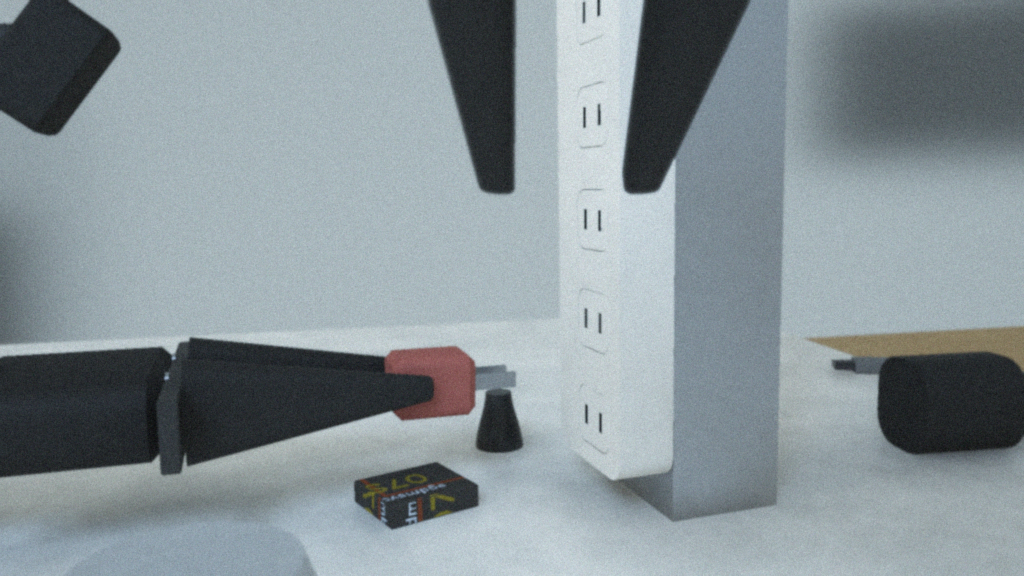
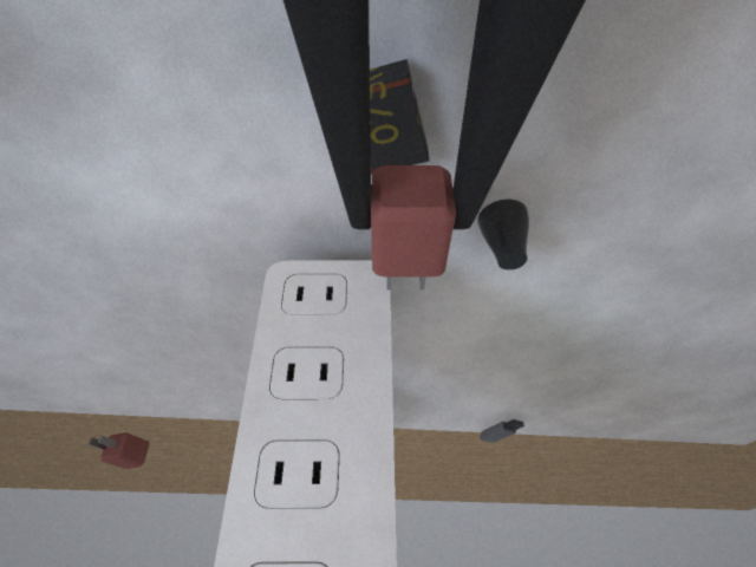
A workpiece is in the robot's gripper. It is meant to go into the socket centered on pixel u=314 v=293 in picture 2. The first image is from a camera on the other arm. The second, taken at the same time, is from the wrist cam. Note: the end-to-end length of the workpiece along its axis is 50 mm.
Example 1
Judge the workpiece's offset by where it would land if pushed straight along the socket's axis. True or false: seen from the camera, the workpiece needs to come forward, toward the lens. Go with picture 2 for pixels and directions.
False

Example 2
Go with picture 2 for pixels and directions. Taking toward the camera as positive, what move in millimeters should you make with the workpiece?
-13 mm

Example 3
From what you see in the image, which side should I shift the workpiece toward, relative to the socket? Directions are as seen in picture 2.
The left
